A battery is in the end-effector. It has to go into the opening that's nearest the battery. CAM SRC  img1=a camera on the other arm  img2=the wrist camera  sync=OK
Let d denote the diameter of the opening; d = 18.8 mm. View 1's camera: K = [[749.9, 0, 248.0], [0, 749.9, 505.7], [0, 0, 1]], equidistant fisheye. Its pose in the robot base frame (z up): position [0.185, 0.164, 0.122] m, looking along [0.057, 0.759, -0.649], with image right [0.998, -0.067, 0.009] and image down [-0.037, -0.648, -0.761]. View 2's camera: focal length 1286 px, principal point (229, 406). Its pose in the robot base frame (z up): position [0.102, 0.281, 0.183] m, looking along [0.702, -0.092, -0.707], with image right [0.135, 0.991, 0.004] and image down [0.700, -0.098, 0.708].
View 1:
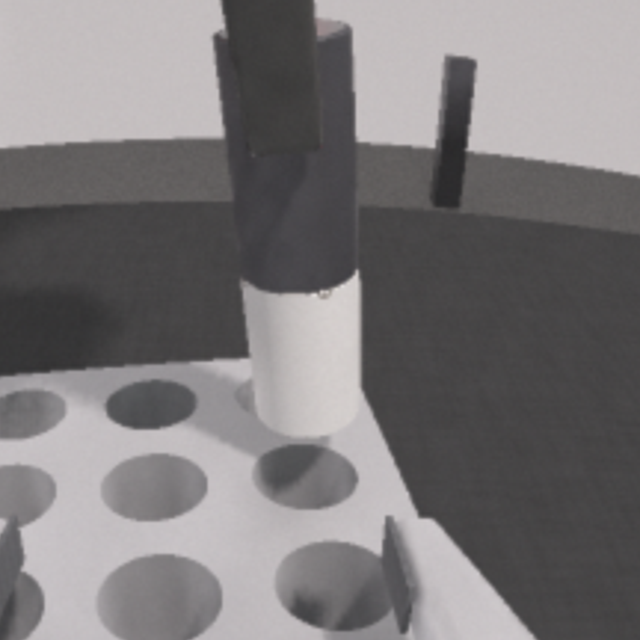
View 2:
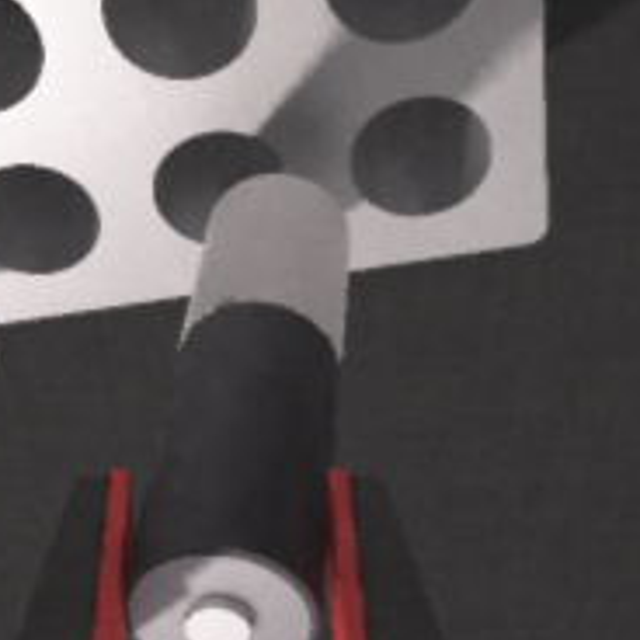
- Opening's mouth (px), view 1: (305, 475)
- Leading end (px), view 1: (307, 404)
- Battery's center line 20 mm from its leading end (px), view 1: (302, 308)
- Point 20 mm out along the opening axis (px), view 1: (311, 377)
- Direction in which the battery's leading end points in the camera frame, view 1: [0.09, 0.68, 0.73]
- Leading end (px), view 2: (279, 235)
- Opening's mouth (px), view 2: (222, 190)
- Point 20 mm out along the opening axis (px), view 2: (222, 286)
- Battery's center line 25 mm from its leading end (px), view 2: (261, 352)
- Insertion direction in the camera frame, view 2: [0.00, -0.71, 0.71]
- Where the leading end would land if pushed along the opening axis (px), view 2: (276, 189)
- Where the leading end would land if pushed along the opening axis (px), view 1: (304, 450)
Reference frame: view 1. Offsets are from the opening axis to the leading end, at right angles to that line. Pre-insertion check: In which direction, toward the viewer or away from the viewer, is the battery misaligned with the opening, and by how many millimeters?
Away from the viewer, 7 mm
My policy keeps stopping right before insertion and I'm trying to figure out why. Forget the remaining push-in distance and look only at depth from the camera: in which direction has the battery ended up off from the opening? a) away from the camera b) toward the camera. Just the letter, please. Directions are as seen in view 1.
a
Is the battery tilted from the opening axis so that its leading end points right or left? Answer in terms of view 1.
Right
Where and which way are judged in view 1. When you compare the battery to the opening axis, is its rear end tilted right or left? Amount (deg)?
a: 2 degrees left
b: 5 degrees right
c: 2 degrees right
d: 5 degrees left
d
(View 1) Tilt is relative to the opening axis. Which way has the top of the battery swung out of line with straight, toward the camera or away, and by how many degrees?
Toward the camera, 7°
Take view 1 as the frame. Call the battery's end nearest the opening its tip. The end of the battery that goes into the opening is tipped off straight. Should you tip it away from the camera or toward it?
toward
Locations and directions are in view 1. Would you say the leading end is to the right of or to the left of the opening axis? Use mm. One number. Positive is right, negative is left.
0
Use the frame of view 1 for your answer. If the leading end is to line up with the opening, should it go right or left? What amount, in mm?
0 mm
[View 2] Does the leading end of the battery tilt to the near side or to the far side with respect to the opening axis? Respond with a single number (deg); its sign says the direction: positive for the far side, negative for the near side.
6
